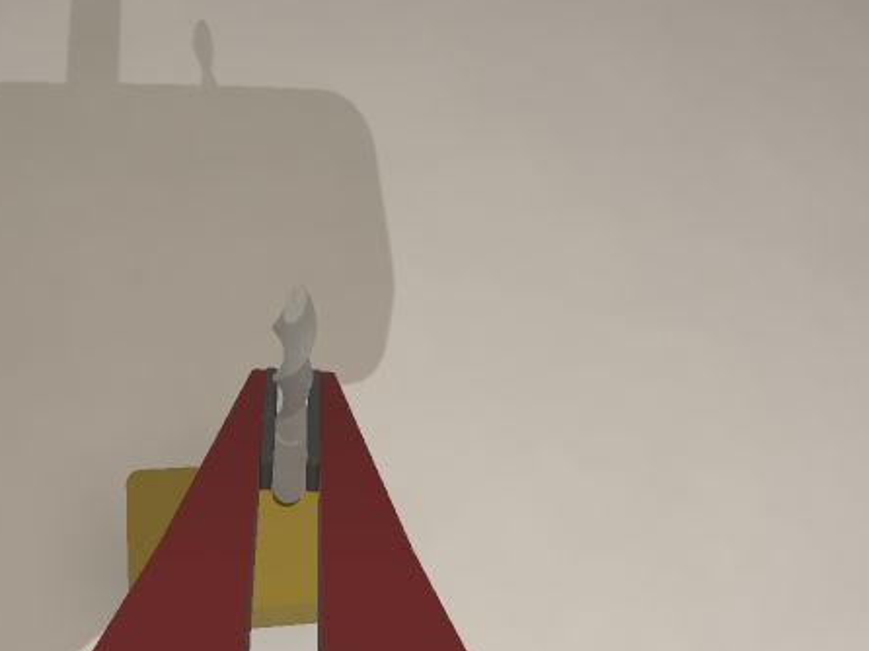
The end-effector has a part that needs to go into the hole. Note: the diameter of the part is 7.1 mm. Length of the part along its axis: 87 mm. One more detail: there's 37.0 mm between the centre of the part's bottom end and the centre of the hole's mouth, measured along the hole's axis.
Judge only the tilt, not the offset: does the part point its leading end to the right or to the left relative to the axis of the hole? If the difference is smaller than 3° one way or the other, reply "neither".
neither
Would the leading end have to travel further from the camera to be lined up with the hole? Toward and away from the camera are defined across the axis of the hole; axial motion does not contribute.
Yes
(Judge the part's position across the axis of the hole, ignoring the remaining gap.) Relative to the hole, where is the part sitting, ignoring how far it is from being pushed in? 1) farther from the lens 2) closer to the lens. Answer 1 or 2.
2
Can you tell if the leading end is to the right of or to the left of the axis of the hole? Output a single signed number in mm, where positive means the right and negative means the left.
0.5
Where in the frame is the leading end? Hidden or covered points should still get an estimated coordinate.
(288, 490)
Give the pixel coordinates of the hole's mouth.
(286, 493)
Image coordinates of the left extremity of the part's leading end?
(276, 489)
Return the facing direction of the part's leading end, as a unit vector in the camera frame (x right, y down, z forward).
[-0.05, 0.58, 0.81]
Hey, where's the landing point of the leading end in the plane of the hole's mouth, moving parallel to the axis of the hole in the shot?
(287, 531)
